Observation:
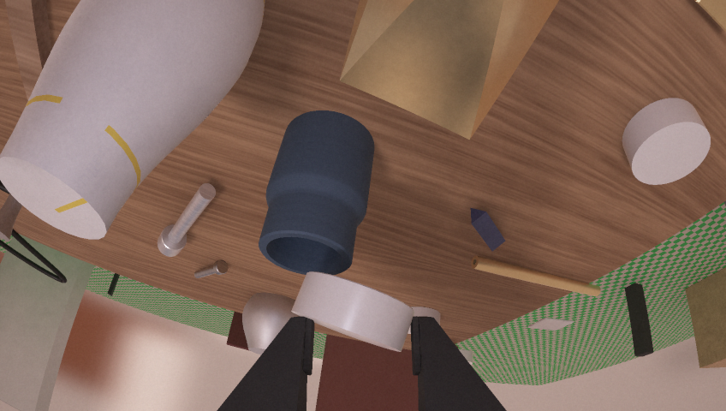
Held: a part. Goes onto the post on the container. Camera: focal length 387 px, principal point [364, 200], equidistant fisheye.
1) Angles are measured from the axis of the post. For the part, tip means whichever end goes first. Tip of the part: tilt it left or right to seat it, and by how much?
Left by 12°
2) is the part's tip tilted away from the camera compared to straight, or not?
no
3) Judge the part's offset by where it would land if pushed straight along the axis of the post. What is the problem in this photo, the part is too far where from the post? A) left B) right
B
